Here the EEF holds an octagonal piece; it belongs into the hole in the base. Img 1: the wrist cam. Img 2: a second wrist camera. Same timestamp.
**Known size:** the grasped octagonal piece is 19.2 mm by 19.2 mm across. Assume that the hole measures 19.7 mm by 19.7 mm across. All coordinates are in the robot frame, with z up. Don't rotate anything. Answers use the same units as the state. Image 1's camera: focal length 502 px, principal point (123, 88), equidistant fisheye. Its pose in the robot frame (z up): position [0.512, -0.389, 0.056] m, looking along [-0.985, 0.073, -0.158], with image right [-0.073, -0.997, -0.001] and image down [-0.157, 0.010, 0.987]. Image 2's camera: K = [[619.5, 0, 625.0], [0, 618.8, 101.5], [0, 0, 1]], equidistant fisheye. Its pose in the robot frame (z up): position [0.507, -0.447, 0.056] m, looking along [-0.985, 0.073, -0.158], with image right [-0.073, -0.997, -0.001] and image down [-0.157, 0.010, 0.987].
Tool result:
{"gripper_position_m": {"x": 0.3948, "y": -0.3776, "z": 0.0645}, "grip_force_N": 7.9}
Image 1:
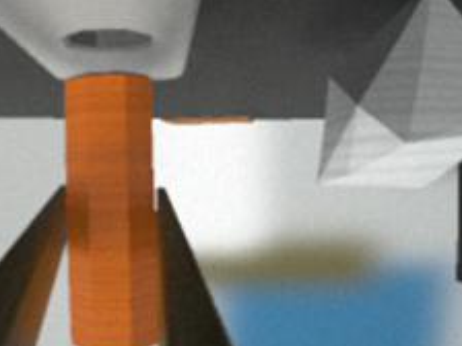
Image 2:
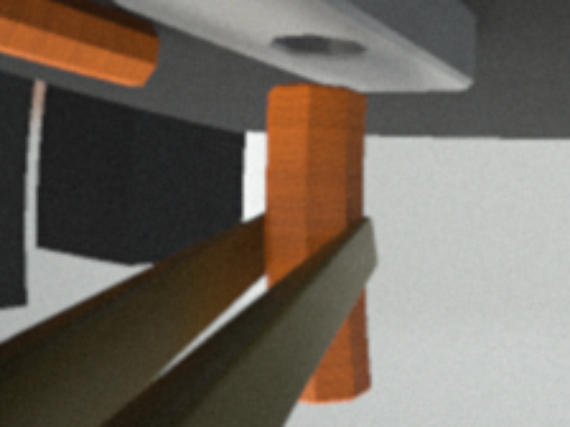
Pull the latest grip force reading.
7.9 N
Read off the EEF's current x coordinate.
0.3948 m
